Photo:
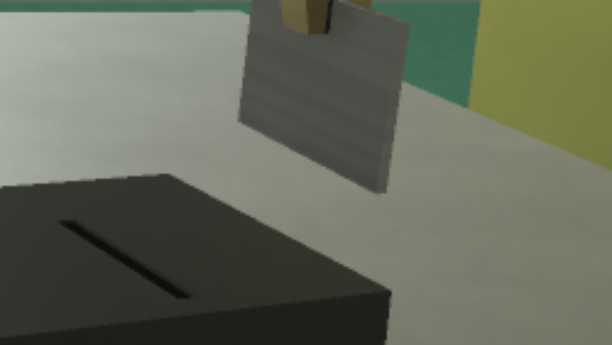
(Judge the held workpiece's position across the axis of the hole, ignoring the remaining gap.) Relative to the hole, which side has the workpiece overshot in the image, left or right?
Right
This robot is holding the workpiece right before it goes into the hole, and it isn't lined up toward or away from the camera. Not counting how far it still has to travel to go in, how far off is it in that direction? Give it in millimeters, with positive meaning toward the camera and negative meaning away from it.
-8.2 mm
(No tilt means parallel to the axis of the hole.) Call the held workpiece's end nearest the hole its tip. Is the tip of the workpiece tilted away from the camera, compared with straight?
Yes
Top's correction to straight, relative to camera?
2° away from the camera.
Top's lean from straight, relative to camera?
2° toward the camera.
